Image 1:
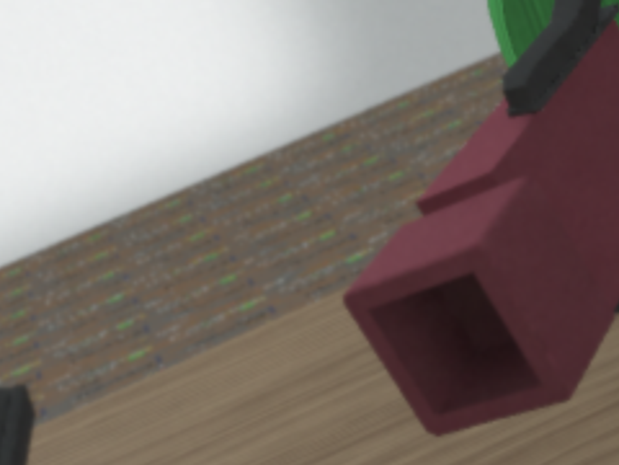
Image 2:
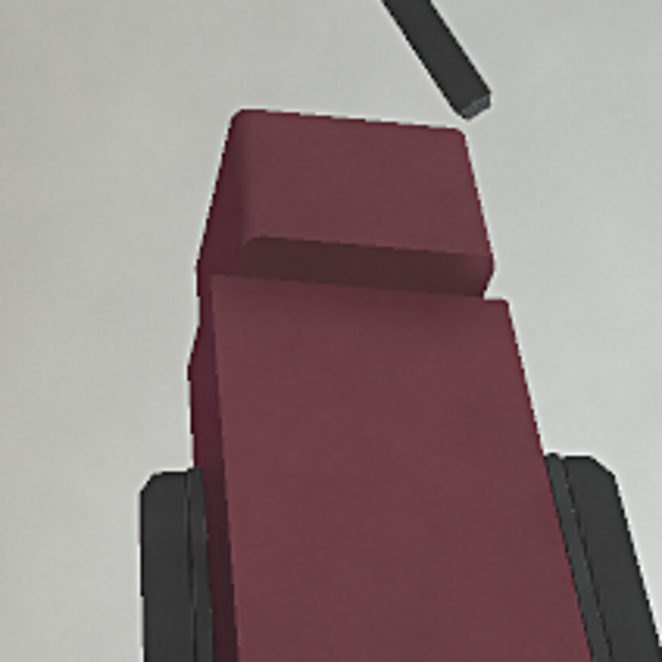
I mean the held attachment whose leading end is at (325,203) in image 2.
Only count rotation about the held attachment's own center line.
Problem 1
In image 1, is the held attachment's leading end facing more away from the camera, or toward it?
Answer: Toward
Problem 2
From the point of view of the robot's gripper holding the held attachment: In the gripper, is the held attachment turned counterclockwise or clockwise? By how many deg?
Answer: Clockwise, 10.1°
